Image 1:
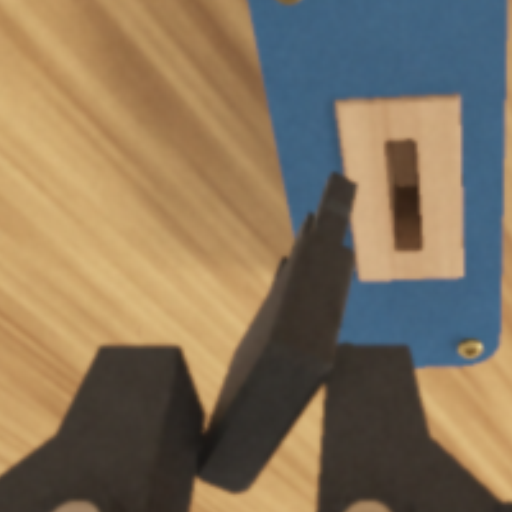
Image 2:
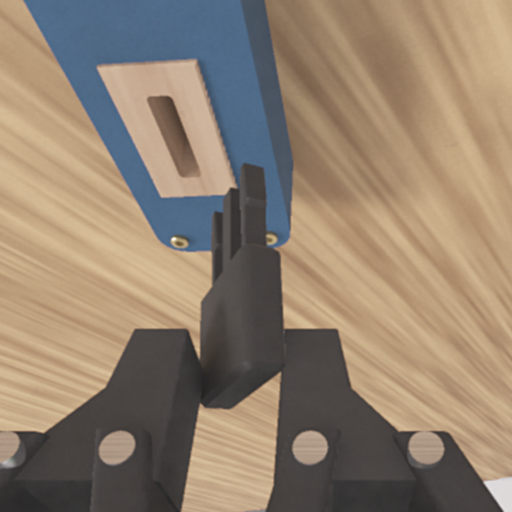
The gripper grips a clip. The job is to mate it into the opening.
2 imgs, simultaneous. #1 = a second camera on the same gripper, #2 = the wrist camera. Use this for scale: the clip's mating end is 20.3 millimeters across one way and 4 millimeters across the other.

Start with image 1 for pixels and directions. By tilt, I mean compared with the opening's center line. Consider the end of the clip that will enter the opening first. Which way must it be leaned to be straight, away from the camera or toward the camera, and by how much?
Toward the camera, 5°
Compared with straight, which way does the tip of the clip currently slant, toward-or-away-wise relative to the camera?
Away from the camera
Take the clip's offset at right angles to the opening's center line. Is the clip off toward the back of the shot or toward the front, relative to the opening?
Toward the front
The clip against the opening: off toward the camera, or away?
toward the camera
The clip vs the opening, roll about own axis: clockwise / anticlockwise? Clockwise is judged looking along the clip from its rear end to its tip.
clockwise
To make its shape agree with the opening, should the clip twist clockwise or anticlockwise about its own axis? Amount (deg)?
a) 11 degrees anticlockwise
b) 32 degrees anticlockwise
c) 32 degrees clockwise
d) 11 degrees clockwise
b
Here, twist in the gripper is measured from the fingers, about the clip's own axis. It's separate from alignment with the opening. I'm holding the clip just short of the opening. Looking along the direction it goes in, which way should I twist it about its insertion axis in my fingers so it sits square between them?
Counterclockwise
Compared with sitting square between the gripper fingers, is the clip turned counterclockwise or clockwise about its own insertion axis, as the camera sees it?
Clockwise
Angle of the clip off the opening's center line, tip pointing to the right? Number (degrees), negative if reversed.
5
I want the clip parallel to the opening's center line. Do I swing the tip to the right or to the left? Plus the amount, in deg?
left, 5 degrees
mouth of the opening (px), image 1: (404, 198)
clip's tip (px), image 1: (316, 225)
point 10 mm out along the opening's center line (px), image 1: (403, 241)
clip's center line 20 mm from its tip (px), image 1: (289, 317)
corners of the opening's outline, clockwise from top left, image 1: (383, 139), (417, 138), (424, 251), (393, 252)
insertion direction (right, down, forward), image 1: [0.01, -0.70, 0.72]
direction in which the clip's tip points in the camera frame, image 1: [0.08, -0.63, 0.78]
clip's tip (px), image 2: (236, 193)
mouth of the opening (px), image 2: (176, 140)
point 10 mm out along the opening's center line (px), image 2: (169, 179)
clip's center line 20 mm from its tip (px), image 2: (237, 287)
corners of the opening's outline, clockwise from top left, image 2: (144, 96), (171, 95), (202, 177), (180, 178)
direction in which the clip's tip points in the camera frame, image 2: [-0.08, -0.91, 0.41]
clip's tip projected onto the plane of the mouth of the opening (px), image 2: (240, 152)
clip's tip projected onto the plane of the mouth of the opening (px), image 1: (323, 180)
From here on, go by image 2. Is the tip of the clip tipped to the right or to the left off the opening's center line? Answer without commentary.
left
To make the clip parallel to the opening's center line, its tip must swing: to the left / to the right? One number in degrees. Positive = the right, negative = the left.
6
